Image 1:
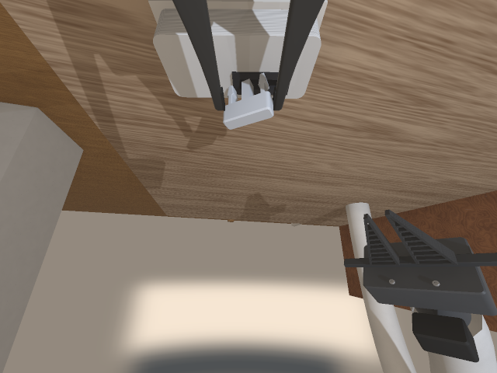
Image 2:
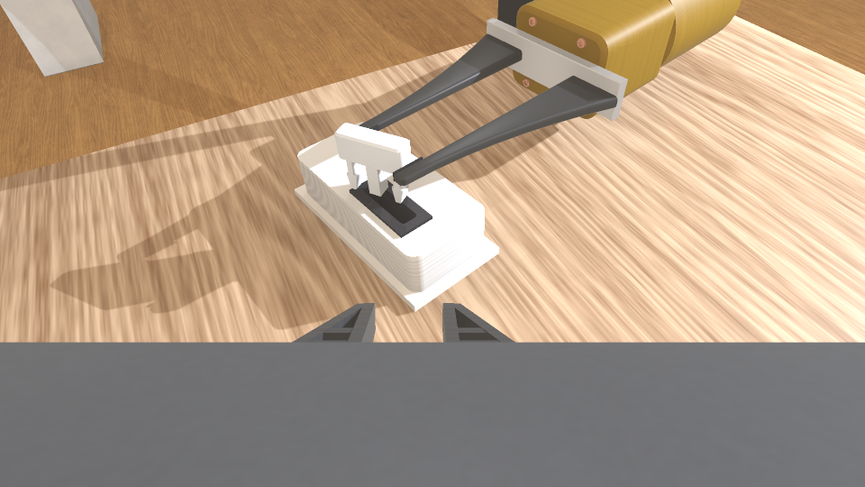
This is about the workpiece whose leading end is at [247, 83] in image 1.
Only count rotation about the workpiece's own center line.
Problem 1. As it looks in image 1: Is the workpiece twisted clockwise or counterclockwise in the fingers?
counterclockwise
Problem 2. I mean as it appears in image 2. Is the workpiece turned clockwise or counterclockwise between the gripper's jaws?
counterclockwise
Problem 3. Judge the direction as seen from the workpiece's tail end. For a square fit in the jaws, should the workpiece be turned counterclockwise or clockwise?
clockwise
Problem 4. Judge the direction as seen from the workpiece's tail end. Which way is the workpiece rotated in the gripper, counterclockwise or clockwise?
counterclockwise
